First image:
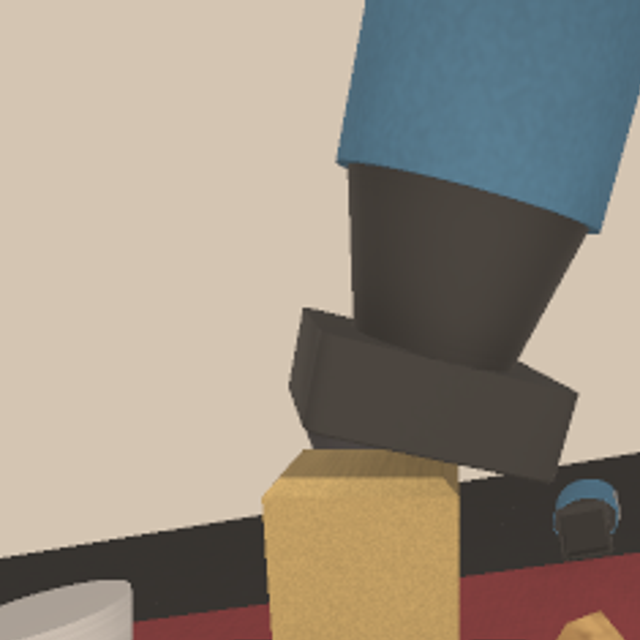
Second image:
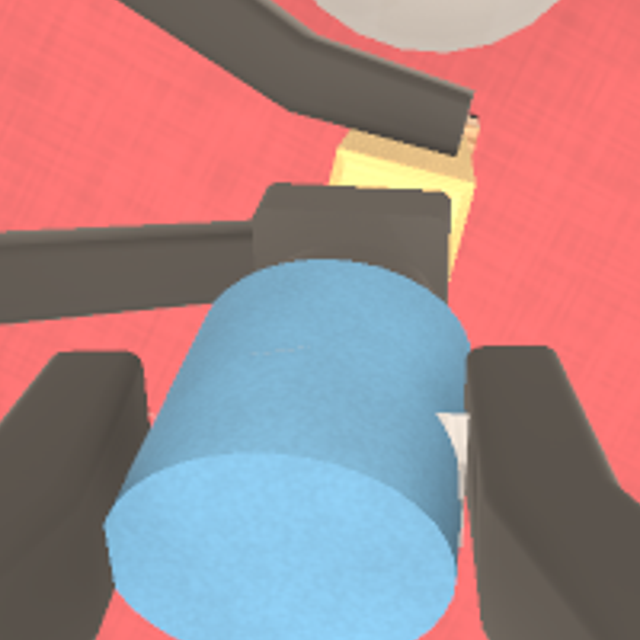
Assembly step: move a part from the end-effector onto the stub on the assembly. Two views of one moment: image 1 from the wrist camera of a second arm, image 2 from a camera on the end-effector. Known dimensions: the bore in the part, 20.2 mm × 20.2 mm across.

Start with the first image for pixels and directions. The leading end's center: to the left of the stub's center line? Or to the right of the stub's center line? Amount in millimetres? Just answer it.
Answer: 4.7 mm right
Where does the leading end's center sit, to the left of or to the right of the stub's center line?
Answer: right
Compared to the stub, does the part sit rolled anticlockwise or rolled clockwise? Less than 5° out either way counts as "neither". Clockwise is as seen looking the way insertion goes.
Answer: anticlockwise
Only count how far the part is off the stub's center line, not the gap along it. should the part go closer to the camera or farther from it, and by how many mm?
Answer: farther from the camera, 3.2 mm
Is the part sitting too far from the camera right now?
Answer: No
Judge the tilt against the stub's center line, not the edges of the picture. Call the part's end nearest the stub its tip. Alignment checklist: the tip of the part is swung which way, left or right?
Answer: left
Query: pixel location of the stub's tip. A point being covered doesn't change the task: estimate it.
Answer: x=368, y=462
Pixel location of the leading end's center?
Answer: x=412, y=433
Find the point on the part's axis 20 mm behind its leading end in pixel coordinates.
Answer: x=460, y=226
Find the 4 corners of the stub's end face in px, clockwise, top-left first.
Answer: x=303, y=449, x=445, y=449, x=443, y=478, x=279, y=478
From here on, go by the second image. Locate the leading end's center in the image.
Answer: x=358, y=270
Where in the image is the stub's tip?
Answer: x=389, y=235
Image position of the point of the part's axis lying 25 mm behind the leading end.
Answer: x=332, y=366
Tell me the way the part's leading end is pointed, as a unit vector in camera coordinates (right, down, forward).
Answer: [0.08, -0.51, 0.86]
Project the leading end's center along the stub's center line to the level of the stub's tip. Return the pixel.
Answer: x=360, y=264
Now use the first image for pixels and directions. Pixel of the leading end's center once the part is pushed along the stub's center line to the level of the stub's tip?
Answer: x=413, y=468
